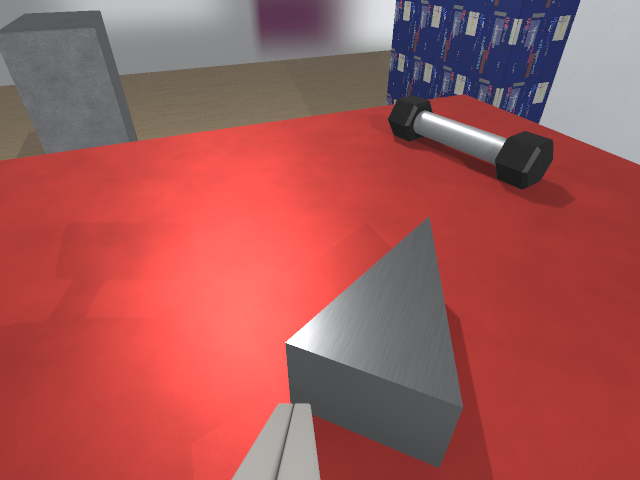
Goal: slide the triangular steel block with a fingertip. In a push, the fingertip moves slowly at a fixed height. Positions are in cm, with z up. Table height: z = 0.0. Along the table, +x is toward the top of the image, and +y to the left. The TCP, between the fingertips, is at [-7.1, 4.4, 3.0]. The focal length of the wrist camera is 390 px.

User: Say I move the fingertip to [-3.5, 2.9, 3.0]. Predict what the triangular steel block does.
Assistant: It slides, and turns clockwise by about 10° (seen from above).

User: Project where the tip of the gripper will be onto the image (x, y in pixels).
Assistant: [334, 338]

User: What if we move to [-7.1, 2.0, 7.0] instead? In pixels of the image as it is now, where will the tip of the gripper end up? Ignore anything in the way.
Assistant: [373, 346]

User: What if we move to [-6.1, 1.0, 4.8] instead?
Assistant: [394, 364]
